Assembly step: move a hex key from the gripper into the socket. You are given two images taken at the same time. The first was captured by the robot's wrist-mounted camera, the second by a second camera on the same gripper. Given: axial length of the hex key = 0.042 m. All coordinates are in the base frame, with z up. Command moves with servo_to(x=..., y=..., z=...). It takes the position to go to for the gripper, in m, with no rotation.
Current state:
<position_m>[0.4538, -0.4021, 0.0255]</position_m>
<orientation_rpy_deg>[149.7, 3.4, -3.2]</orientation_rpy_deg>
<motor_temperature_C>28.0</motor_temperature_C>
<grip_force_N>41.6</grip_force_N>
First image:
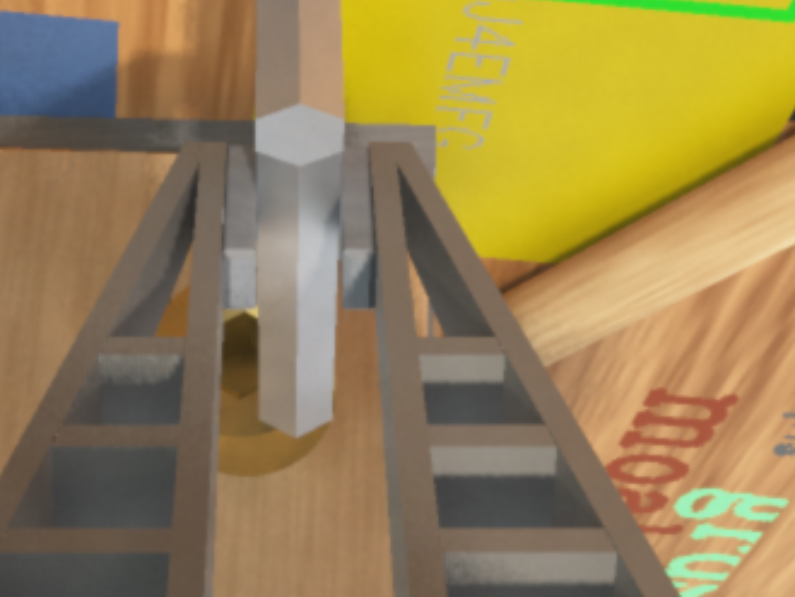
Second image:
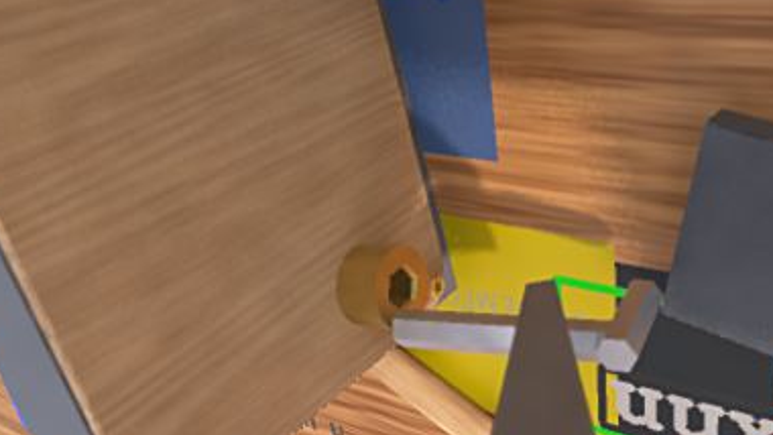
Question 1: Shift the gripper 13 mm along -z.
servo_to(x=0.4538, y=-0.4021, z=0.0125)
